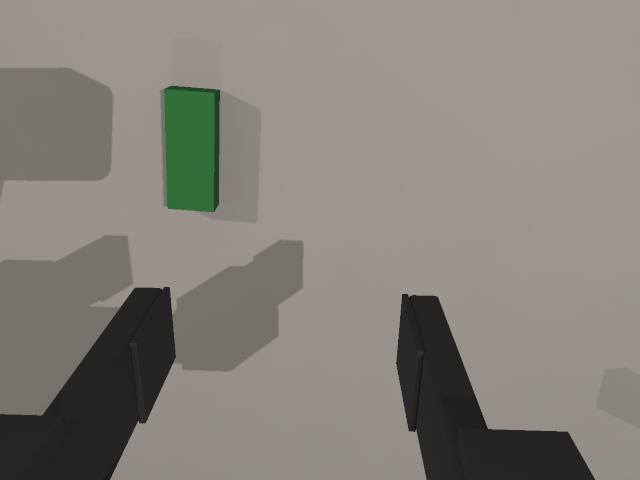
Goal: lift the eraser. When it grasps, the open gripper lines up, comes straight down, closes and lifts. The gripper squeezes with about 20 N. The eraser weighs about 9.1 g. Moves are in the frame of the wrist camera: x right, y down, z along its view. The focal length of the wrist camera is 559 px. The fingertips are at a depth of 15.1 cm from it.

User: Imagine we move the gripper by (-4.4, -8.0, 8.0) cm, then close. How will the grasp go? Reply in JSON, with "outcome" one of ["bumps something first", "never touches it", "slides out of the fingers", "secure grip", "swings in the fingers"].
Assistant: {"outcome": "secure grip"}

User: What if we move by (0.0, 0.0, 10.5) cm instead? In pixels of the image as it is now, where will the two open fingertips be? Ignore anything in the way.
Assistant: (233, 288) and (366, 292)

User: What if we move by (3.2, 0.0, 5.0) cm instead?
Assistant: (298, 302) and (467, 306)
